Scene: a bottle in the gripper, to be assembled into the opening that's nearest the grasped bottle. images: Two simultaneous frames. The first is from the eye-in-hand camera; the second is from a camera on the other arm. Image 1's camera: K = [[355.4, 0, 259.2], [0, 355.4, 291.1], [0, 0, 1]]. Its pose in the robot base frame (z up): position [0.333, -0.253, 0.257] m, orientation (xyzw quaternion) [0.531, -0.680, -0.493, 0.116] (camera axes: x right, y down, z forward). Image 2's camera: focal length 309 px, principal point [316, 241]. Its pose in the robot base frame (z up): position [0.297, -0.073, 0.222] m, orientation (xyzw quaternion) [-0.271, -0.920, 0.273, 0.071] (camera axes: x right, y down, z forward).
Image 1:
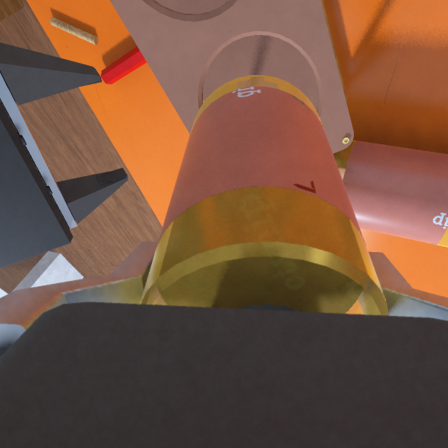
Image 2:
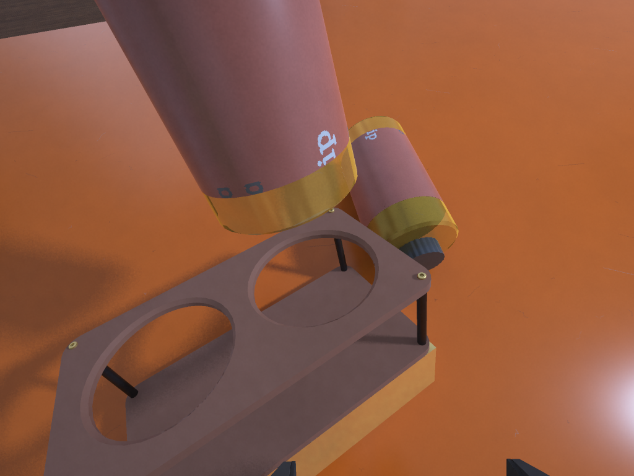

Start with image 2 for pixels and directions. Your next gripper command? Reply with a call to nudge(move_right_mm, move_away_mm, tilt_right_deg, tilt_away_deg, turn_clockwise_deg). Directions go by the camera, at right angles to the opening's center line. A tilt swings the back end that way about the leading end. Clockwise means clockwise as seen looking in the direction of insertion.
nudge(-0.2, -0.5, 3, -3, 0)
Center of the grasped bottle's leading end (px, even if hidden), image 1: [257, 147]
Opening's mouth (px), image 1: [260, 106]
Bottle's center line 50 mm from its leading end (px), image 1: [259, 205]
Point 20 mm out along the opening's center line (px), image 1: [258, 122]
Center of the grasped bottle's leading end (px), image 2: [287, 193]
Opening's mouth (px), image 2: [311, 271]
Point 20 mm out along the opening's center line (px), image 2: [302, 242]
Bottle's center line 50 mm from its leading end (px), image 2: [239, 67]
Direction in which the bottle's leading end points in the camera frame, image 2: [0.28, 0.77, 0.57]
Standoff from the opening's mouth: 4.74 cm
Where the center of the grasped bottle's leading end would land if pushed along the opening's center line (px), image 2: [311, 270]
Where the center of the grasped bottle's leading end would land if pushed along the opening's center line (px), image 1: [261, 106]
